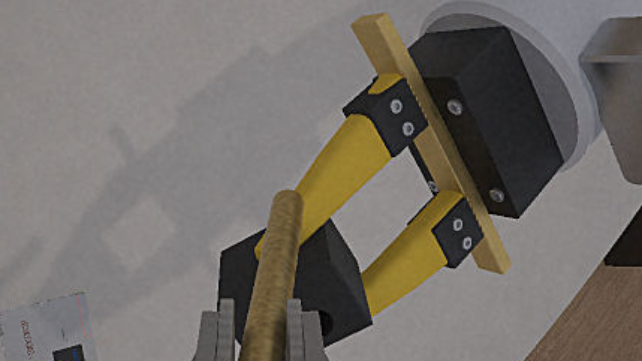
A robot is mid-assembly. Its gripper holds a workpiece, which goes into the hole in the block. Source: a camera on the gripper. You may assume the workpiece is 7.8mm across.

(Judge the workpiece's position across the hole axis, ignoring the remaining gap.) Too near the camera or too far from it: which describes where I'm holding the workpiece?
Too near the camera.

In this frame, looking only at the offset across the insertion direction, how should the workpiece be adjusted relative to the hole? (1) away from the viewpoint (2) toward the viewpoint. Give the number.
1

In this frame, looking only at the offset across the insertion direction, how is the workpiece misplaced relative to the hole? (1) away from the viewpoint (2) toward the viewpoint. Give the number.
2

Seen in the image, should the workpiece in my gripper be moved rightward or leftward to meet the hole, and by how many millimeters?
Rightward, 3.0 mm

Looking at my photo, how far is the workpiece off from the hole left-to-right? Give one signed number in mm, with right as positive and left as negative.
-3.0 mm

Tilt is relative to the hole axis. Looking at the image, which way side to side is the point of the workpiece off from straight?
Right

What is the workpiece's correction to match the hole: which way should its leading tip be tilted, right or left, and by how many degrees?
Left, 7 degrees
